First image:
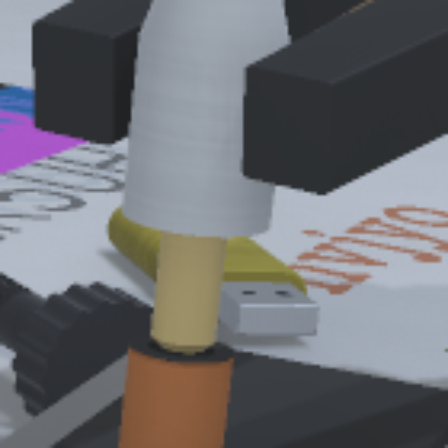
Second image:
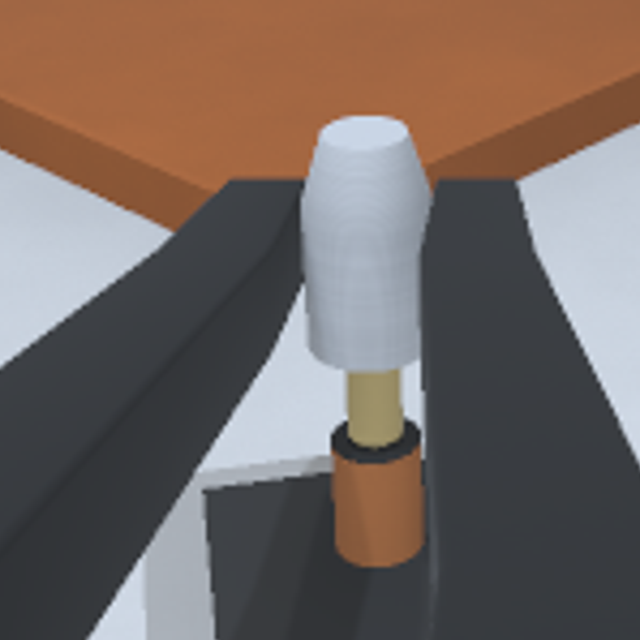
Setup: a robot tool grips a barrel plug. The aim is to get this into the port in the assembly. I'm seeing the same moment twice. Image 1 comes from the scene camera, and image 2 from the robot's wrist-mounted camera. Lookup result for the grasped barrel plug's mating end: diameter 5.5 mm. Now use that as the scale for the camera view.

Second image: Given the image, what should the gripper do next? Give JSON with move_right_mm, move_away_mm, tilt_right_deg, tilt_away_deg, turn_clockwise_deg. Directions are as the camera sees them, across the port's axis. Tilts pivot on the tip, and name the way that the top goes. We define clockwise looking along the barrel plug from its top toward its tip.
{"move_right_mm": 0.0, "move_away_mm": 0.0, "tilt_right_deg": 0, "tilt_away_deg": 0, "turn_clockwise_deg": 0}
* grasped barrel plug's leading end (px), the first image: [182, 346]
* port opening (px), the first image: [181, 348]
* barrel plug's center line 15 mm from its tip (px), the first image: [201, 171]
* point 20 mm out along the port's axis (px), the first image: [207, 113]
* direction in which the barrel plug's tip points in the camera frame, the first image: [-0.10, 0.93, 0.35]
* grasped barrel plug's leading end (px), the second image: [375, 437]
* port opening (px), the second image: [375, 438]
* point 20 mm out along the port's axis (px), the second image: [369, 257]
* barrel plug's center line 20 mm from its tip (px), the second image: [368, 255]
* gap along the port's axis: 0.2 mm
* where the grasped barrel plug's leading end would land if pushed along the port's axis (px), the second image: [375, 438]
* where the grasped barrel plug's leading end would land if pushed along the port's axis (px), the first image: [181, 348]
